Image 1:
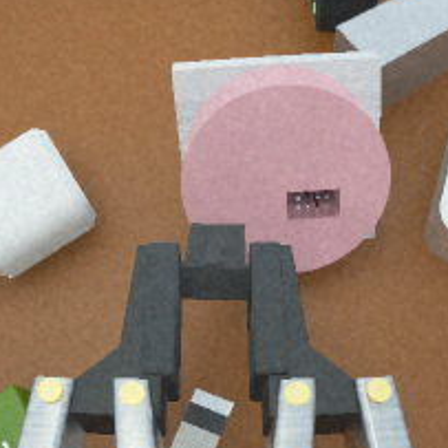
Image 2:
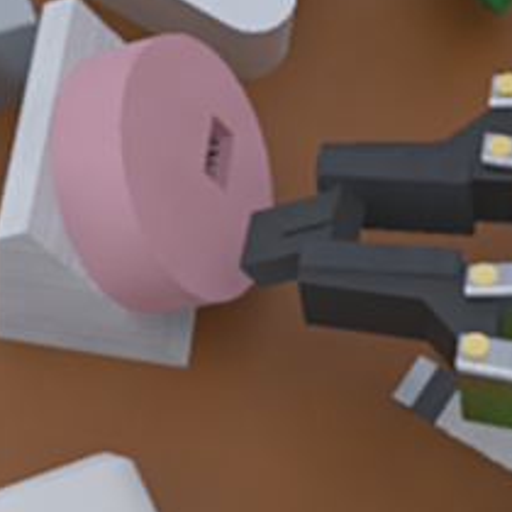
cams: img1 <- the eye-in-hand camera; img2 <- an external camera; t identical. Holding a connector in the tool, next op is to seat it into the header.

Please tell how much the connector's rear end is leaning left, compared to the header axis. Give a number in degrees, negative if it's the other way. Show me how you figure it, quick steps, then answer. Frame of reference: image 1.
Leading end at (217, 237)
20 mm back along its center line: (214, 279)
If it were straight, that would be at (217, 286)
The difference has a component of 1.1 px left
At about 4.68 px/mm, that's 1.1 / 4.68 = 0.2 mm
Its rear end leans asin(0.2 / 20) = 1° that way, so its leading end points right
Answer: 1

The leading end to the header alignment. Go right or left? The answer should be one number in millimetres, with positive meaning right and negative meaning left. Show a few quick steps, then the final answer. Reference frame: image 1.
Leading end at (217, 237), header at (313, 204)
Gap along the axis ≈ 11.7 mm
Pushed straight in, it lands at (218, 213)
Its miss has a component of 95.6 px left
Scale that way ≈ 3.87 px/mm
Offset = 95.6 / 3.87 = 24.7 mm
Answer: 24.7

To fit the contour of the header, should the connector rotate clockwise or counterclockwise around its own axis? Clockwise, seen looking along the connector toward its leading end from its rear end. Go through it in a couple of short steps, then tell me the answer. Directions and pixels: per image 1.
Across its leading end, its midline runs from (191, 236) to (244, 237)
Matched to the header, that would run from (191, 238) to (244, 235)
So it's rolled about 5° clockwise
Answer: Counterclockwise
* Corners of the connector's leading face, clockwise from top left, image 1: (190, 222), (245, 223), (244, 251), (191, 250)
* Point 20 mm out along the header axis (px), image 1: (324, 246)
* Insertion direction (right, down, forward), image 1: [0.01, -0.45, 0.89]
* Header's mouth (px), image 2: (219, 153)
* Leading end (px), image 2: (254, 250)
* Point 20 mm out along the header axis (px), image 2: (304, 133)
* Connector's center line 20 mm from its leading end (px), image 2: (338, 229)
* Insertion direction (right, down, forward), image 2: [-0.80, 0.21, 0.56]
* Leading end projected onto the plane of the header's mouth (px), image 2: (204, 260)
